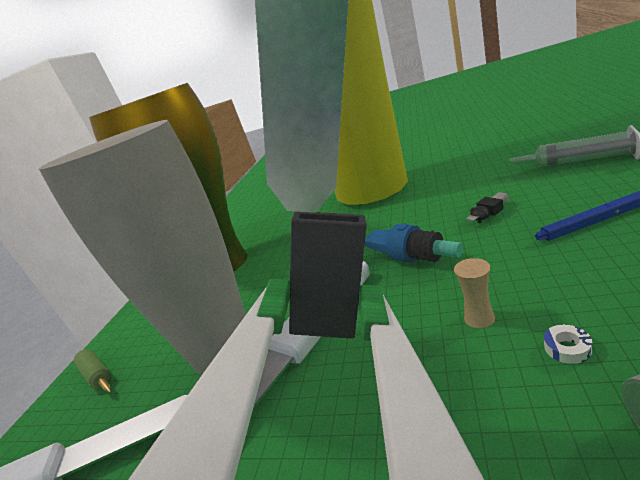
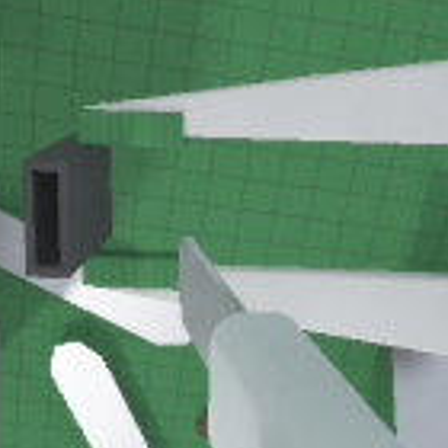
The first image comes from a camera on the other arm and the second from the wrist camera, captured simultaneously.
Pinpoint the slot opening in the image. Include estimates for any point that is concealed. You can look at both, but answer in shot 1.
[329, 217]

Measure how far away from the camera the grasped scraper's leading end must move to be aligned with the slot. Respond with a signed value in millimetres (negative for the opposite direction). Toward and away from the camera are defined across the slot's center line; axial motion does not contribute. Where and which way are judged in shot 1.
29.3

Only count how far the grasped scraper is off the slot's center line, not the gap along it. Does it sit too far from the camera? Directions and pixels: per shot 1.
No.

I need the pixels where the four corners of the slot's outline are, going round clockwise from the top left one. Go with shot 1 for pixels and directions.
[299, 212], [358, 216], [359, 221], [298, 218]

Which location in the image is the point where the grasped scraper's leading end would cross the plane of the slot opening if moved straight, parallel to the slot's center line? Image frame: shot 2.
[188, 257]

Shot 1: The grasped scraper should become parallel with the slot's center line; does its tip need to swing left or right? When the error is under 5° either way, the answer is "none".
none

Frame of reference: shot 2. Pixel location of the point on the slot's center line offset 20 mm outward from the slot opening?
[21, 238]

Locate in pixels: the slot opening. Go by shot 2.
[46, 219]

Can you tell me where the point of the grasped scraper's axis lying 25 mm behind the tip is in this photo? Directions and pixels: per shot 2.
[200, 301]

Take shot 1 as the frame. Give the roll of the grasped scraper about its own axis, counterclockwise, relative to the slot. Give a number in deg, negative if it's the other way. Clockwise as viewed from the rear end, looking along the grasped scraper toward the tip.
-1.1

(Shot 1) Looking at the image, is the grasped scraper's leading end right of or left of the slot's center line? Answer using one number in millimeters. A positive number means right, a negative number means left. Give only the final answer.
-8.1

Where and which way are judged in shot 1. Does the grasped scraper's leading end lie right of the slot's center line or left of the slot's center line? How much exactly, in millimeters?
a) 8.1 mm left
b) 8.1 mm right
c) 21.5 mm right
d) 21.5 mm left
a

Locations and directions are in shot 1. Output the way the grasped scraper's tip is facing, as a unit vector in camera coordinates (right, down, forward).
[-0.03, 0.77, 0.64]

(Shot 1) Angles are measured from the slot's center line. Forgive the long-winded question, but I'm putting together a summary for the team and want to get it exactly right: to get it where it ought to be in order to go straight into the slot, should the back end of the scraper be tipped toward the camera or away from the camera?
Away

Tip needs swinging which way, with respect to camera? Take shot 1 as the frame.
Toward the camera.

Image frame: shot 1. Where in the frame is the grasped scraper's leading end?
[301, 210]

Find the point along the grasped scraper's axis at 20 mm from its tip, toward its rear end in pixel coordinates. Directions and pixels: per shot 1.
[301, 138]

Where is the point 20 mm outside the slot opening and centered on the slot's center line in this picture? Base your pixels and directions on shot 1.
[332, 158]

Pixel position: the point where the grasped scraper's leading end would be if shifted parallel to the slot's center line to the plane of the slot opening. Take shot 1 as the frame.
[300, 254]

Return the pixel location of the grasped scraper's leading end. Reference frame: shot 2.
[180, 270]

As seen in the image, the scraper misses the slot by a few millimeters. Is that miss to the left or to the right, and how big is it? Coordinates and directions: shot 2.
To the right, 29.4 mm

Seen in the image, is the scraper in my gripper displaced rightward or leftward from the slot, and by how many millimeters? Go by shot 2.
Rightward, 29.4 mm
